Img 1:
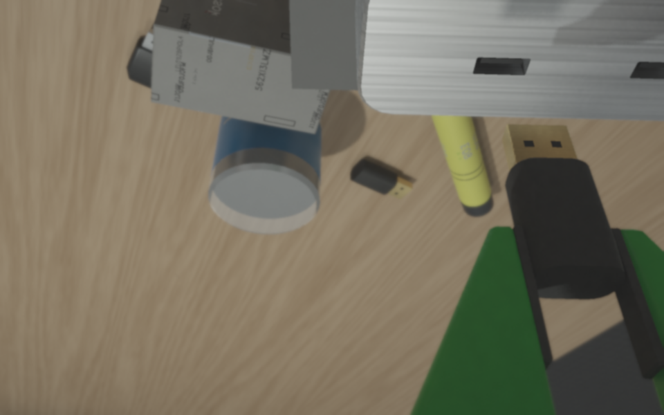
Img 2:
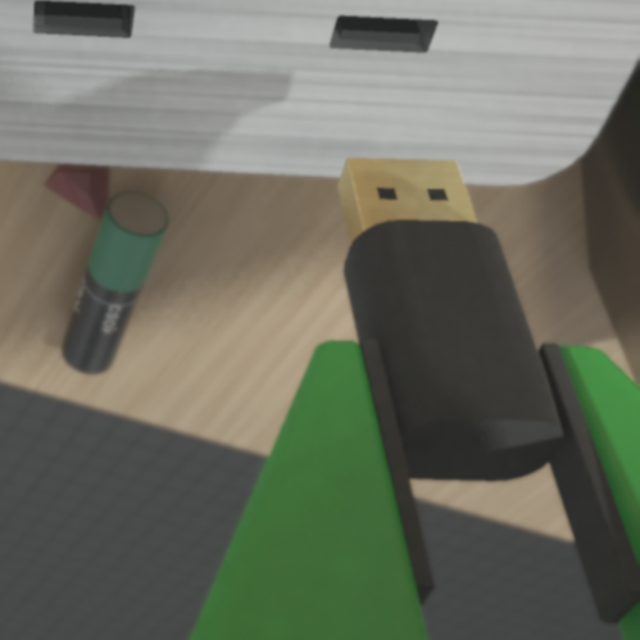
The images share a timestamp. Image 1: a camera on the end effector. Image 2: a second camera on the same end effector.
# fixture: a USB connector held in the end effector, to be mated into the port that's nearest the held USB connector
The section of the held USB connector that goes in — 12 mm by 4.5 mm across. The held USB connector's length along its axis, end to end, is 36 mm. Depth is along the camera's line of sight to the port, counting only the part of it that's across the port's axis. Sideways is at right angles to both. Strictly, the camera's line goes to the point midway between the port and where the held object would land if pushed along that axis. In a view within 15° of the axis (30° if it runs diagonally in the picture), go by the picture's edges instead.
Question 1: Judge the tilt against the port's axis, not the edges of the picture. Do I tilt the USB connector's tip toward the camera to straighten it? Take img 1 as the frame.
Yes.
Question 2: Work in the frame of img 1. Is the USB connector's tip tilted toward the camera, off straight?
No.
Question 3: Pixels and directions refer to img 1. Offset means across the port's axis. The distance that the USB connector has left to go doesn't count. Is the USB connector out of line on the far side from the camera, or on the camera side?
On the camera side, 0.9 mm.
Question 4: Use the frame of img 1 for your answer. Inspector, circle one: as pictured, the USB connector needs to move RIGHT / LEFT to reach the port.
Left
